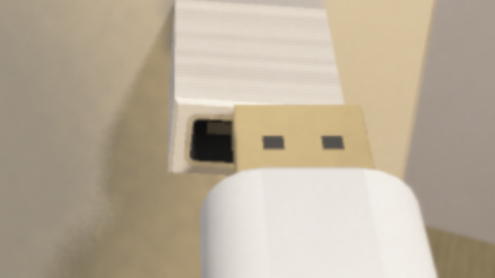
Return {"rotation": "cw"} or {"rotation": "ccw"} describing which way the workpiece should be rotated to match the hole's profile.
{"rotation": "cw"}
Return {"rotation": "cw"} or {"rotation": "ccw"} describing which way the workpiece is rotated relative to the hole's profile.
{"rotation": "ccw"}
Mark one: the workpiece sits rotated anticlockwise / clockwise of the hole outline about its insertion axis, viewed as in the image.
anticlockwise
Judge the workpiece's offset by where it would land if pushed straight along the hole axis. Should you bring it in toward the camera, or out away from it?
Out away from it
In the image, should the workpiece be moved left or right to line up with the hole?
Left
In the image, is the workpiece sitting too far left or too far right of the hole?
Right
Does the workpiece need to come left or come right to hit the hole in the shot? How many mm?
Left, 4 mm
